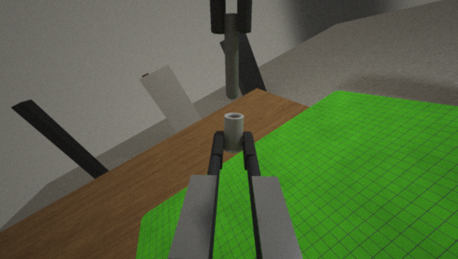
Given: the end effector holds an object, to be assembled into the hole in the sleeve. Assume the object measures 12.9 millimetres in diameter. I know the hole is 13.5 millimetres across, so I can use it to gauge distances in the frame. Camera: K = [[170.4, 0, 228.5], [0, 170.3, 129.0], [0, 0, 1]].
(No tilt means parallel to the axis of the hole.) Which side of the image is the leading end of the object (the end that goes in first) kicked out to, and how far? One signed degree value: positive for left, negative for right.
-2°

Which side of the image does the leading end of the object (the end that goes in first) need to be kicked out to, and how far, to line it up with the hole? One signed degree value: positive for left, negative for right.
2°

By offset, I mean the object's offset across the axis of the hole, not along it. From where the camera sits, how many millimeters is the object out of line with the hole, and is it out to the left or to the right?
2.3 mm, to the left

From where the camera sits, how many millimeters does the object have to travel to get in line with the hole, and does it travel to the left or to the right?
2.3 mm, to the right
